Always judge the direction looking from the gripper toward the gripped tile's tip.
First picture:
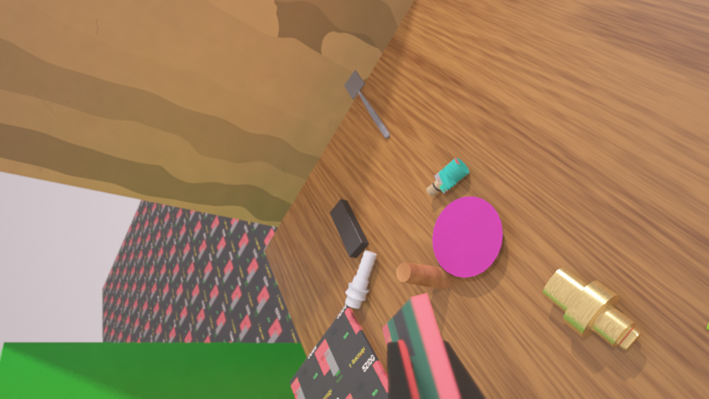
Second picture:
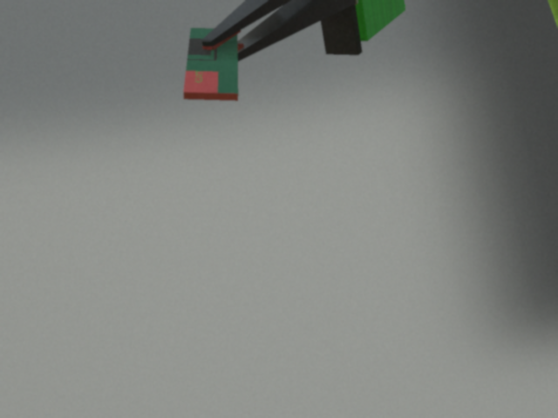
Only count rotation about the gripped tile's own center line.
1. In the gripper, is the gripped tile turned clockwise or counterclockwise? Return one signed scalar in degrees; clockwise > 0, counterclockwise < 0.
-13
